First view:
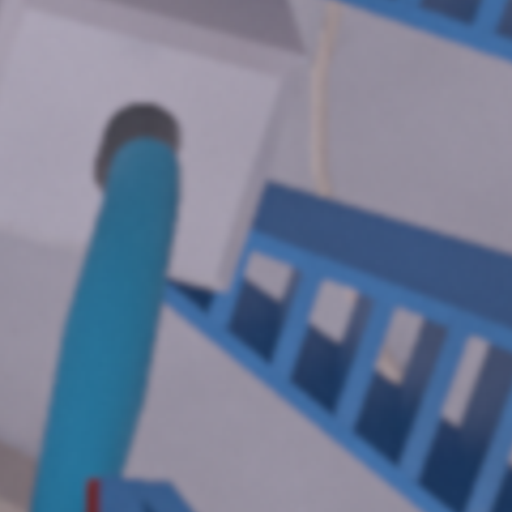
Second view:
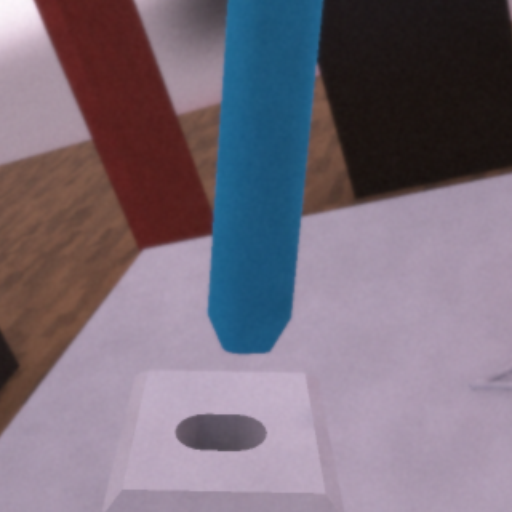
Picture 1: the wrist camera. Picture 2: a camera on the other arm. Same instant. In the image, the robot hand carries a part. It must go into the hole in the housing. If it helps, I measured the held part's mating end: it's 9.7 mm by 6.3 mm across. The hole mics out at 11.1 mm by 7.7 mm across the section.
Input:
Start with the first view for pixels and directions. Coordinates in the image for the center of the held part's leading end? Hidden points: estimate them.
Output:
(148, 176)
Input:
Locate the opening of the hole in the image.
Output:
(137, 154)
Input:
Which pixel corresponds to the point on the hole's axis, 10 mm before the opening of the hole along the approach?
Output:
(140, 197)
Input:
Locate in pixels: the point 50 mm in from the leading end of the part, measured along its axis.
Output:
(91, 418)
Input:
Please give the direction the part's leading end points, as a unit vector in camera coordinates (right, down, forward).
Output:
[0.13, -0.15, 0.98]
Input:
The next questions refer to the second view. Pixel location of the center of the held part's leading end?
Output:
(246, 348)
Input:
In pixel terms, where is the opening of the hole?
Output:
(221, 431)
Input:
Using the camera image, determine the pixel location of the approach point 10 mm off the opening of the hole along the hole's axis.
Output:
(221, 359)
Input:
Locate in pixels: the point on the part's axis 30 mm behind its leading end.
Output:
(268, 78)
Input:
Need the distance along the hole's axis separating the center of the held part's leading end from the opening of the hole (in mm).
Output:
11.5 mm
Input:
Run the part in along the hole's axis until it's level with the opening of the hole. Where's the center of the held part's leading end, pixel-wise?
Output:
(244, 431)
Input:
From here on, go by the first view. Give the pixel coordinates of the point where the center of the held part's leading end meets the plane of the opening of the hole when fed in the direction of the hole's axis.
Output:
(144, 127)
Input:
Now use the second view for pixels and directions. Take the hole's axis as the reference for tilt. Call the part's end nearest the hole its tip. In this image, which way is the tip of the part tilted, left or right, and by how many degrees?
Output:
Left, 3 degrees
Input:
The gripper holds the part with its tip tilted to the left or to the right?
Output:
The tip is tilted to the left.
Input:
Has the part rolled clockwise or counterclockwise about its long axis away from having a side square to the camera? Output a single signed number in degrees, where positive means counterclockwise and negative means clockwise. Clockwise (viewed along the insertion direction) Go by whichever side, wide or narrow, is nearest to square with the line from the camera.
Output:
17
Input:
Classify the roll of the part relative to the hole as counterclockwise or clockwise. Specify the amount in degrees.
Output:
counterclockwise, 14°
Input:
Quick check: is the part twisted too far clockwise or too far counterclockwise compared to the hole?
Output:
counterclockwise
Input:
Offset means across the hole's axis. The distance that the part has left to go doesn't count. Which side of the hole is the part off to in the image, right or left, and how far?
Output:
Right, 2.9 mm
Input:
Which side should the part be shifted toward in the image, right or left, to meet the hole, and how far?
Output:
Left, 2.9 mm
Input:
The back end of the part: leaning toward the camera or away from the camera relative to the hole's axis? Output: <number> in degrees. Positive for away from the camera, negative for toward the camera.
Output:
8
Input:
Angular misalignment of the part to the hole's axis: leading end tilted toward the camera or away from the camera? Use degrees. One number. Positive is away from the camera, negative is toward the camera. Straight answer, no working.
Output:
-8
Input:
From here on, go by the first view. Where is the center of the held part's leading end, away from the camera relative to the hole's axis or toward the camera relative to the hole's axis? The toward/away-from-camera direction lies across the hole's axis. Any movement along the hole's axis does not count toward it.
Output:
toward
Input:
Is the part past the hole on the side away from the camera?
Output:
No
